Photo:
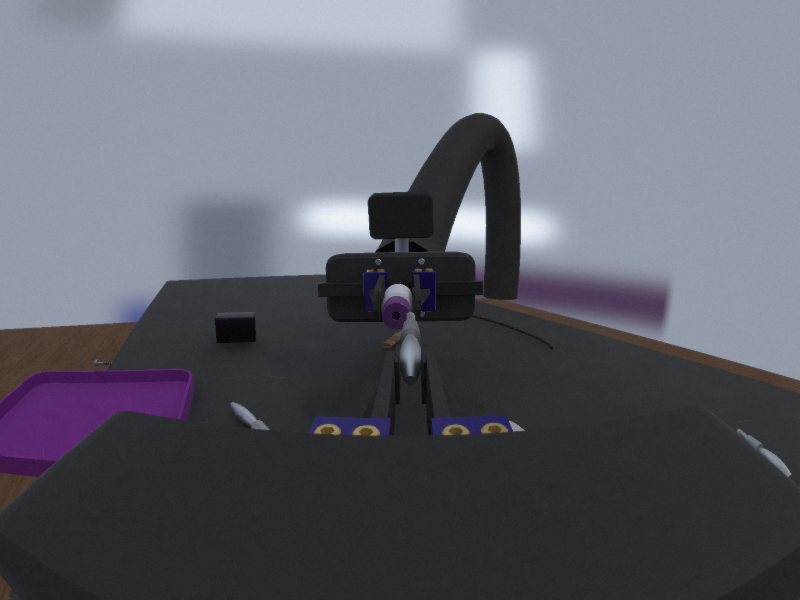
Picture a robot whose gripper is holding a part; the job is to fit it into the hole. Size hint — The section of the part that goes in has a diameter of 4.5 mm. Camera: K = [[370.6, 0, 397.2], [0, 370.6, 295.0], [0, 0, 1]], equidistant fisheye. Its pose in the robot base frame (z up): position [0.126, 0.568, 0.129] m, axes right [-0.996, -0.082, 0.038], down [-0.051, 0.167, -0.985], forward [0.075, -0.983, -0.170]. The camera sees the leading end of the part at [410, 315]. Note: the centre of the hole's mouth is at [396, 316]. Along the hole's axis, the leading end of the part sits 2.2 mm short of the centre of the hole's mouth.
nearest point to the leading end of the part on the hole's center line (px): [395, 317]

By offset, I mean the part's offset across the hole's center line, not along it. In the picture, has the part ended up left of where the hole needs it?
No

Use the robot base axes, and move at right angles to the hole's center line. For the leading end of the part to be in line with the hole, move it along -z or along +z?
-z

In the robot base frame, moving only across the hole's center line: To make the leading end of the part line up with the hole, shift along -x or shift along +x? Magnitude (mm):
7.7 mm +x

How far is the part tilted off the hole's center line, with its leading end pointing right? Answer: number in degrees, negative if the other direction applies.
+0.1

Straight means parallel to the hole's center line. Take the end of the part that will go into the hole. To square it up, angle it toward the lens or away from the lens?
Away from the lens

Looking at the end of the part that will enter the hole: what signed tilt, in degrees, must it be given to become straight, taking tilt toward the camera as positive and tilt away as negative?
-2.8°

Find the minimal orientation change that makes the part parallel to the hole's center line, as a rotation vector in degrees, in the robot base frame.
[3, 0, 0]
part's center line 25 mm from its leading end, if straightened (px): [410, 331]
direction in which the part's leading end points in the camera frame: [0.03, -0.28, 0.96]
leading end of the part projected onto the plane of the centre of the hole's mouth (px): [410, 314]

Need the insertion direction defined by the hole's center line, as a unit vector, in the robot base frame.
[0.06, -1.00, 0.07]

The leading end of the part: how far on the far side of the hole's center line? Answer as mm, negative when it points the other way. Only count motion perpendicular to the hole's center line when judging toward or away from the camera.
-1.2

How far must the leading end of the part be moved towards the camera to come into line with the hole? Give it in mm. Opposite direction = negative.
-1.2
